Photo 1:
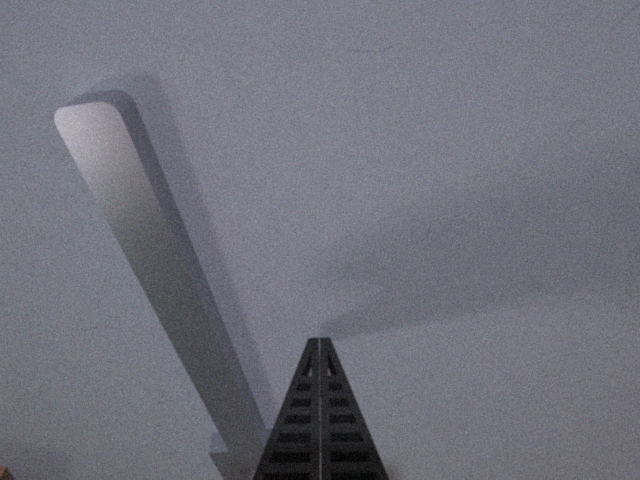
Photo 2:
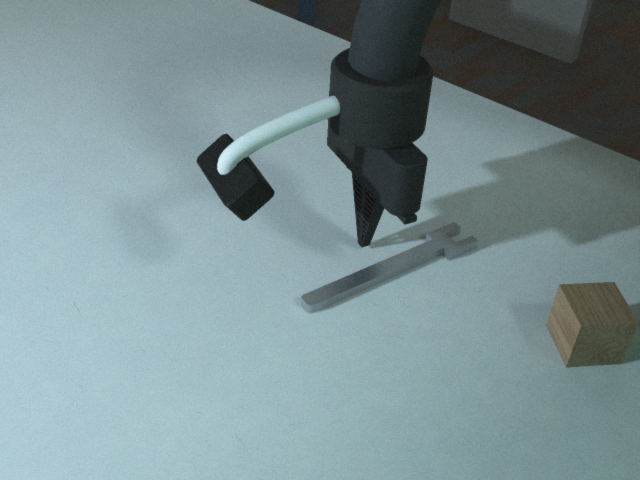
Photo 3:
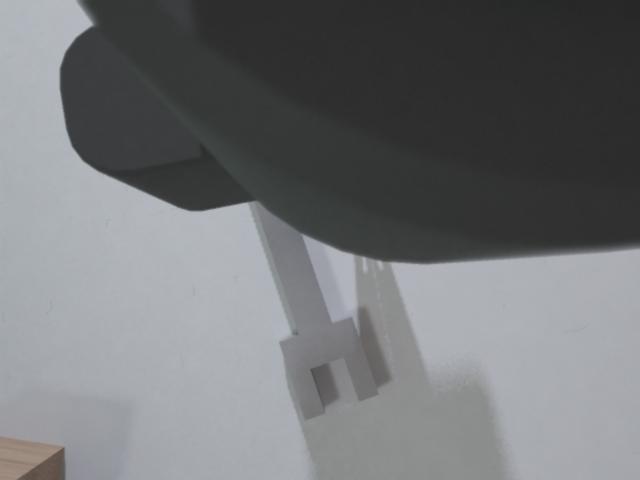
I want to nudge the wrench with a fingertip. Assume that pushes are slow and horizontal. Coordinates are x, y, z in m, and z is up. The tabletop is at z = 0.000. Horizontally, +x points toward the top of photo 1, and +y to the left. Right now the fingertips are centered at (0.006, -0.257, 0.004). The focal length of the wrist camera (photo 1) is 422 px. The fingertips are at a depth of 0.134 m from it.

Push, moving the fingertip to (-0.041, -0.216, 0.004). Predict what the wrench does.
It slides, and turns clockwise by about 15° (seen from above).

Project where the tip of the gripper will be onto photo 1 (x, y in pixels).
(213, 427)

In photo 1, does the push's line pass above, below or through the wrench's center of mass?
Below it
